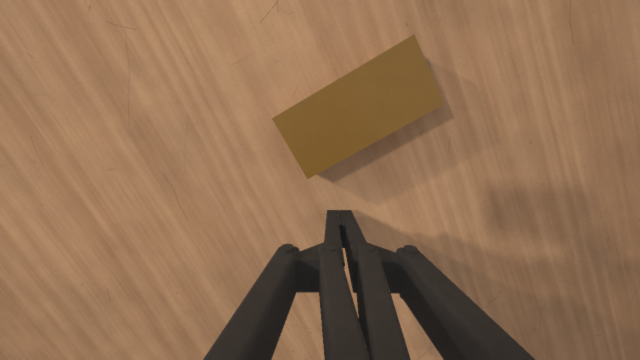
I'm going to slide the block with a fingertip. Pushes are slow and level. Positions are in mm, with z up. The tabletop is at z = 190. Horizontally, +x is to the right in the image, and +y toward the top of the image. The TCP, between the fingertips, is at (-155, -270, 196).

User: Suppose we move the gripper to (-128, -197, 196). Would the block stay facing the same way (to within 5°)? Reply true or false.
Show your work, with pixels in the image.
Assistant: The push goes from (338, 220) to (399, 77).
In the image, it goes mostly up.
The center of mass is at (354, 111).
The push's line passes right of the center of mass.
Pushing up, right of the center of mass, turns it counterclockwise.
Answer: false
